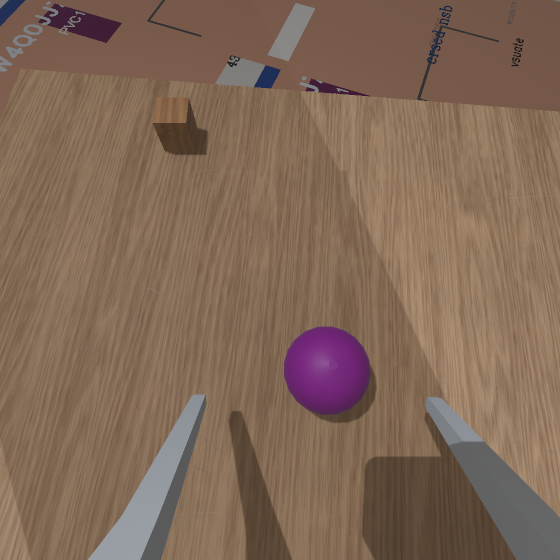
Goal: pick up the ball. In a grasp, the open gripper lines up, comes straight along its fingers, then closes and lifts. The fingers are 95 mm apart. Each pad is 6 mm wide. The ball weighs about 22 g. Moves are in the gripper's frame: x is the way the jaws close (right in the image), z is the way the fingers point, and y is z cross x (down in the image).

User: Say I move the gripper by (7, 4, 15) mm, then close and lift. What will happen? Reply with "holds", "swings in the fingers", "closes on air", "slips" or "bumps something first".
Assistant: holds

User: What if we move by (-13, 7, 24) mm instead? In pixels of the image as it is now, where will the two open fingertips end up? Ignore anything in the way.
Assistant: (191, 381) and (379, 383)

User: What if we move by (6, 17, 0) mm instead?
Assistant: (222, 432) and (435, 434)

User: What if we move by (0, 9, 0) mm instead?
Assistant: (206, 416) and (423, 418)
